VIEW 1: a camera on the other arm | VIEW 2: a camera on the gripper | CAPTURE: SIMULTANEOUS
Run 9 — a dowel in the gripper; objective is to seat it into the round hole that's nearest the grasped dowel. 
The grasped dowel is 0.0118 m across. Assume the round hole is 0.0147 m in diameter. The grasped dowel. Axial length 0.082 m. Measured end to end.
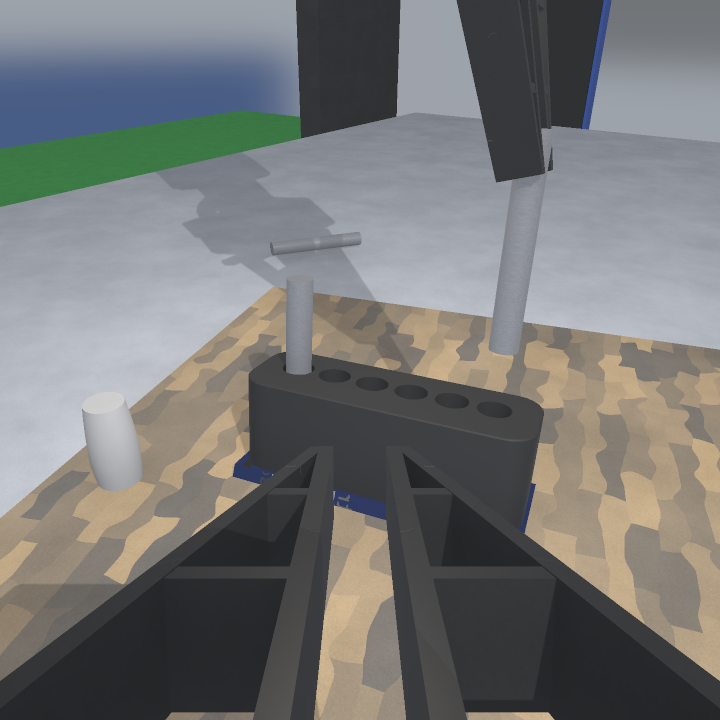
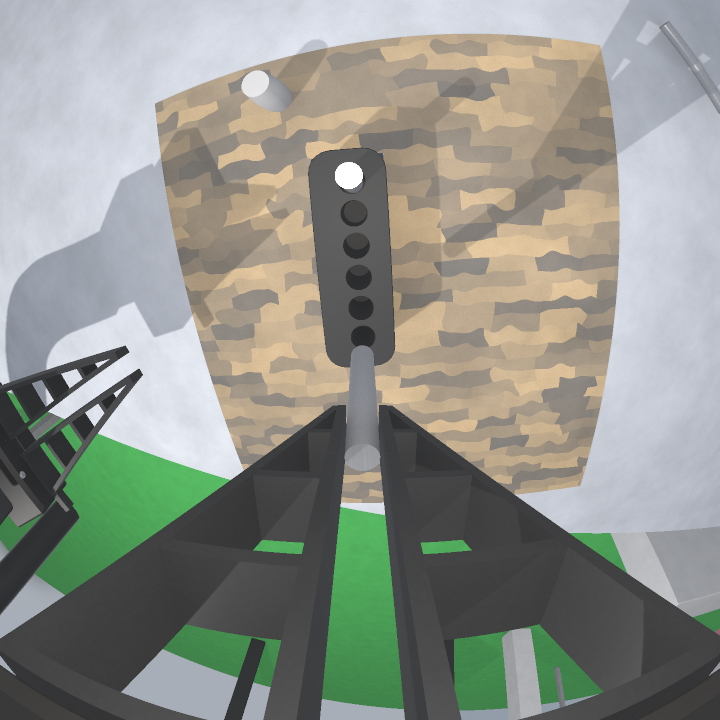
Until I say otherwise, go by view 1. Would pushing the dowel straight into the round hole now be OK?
Yes. It's lined up and straight, so push it straight in.
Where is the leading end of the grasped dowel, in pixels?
(503, 349)
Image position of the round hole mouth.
(494, 409)
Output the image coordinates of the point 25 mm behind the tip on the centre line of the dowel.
(512, 288)
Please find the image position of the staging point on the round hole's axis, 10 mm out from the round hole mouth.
(497, 387)
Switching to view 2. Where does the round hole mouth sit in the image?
(363, 337)
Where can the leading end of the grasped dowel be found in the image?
(362, 355)
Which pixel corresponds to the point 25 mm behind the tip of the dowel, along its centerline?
(362, 377)
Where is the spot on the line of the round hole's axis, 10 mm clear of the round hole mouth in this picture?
(363, 343)
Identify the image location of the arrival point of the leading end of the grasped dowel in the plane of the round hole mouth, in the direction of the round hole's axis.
(362, 337)
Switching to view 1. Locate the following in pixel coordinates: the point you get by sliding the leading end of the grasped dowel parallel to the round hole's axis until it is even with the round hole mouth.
(494, 410)
